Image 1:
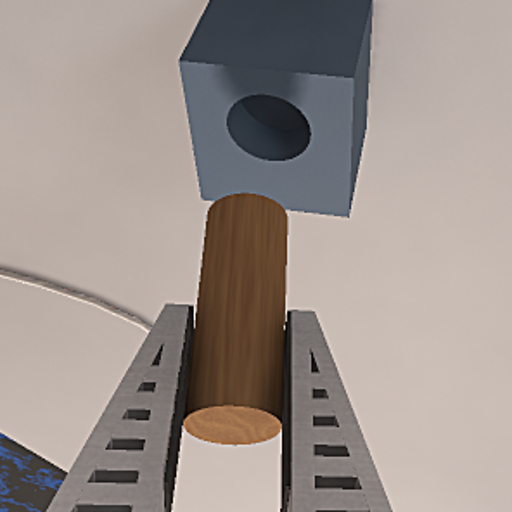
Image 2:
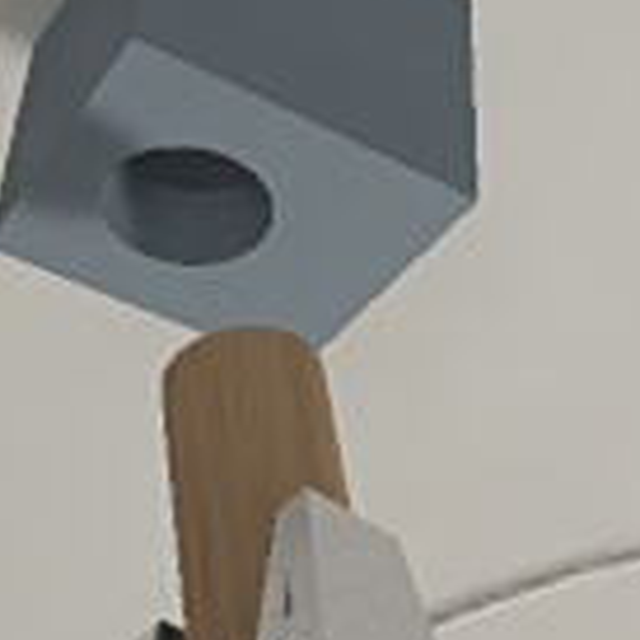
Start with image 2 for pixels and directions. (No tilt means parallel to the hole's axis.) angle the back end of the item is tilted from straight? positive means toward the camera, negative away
+7°

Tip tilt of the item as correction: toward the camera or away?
As correction, the tip should be tilted 7° toward the camera.

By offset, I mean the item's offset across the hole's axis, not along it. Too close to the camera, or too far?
Too far.

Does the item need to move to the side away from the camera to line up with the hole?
No

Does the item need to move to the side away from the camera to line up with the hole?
No

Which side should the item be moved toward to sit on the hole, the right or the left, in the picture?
left

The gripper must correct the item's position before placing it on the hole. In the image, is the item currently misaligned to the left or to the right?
To the right

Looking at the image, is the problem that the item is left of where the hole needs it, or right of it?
It's right of it.

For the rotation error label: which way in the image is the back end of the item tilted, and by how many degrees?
Right, 9°
